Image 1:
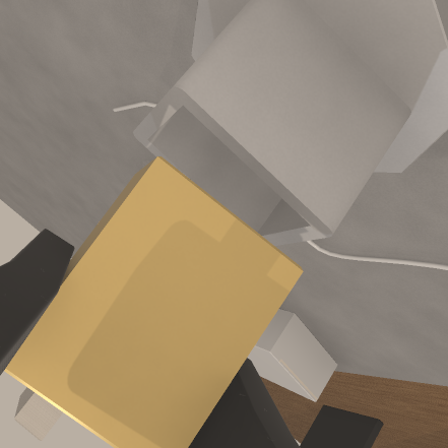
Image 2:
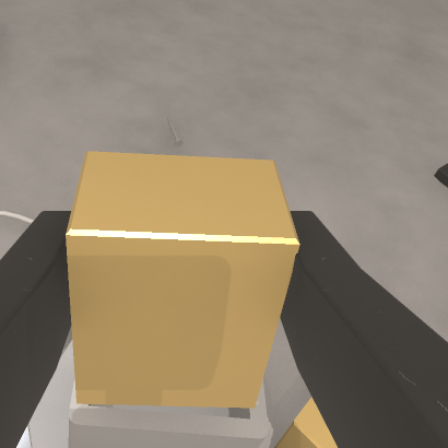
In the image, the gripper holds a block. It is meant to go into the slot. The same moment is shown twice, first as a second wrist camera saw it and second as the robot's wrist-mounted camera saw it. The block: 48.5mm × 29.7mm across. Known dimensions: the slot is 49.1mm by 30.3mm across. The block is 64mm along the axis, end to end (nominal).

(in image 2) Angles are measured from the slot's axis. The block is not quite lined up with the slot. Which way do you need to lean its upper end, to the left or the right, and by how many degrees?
To the right, 6°

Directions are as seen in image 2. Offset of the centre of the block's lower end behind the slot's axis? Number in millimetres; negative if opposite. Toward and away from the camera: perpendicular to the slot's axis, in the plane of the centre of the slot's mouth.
-5.9

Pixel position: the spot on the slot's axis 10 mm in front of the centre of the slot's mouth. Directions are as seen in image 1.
[204, 203]

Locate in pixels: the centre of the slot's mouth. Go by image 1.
[222, 179]

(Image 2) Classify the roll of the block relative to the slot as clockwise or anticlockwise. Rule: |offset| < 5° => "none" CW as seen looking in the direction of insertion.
none

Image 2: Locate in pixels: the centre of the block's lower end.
[166, 358]

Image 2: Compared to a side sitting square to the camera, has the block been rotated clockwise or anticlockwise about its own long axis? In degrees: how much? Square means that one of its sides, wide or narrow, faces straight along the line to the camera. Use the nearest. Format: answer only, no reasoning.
anticlockwise, 5°

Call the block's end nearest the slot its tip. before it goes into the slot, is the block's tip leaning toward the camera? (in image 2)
yes

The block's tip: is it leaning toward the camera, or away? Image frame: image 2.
toward

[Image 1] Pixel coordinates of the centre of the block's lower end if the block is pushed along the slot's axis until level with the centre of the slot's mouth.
[238, 182]

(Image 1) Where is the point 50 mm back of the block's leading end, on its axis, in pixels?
[109, 363]

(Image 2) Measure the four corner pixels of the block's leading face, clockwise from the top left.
[93, 315], [238, 320], [250, 406], [80, 402]

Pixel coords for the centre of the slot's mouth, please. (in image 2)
[171, 362]

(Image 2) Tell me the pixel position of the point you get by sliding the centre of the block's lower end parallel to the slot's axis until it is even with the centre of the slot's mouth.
[161, 378]

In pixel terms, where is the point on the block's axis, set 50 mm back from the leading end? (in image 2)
[178, 234]

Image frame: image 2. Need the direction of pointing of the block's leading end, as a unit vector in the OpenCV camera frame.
[-0.07, 0.84, 0.54]

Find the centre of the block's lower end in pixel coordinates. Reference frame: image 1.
[213, 216]

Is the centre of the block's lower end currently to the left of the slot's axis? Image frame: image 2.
yes

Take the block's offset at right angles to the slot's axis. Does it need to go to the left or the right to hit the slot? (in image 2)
right

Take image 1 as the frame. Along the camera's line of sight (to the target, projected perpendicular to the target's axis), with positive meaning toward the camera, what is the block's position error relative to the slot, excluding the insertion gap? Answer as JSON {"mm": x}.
{"mm": 4.4}

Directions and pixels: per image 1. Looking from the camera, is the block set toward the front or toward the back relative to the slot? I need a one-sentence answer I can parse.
It is set toward the front.

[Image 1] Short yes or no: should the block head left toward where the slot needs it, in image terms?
Yes

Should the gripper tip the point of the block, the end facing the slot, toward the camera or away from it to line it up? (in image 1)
Away from it

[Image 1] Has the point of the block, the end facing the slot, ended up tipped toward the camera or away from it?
Toward the camera
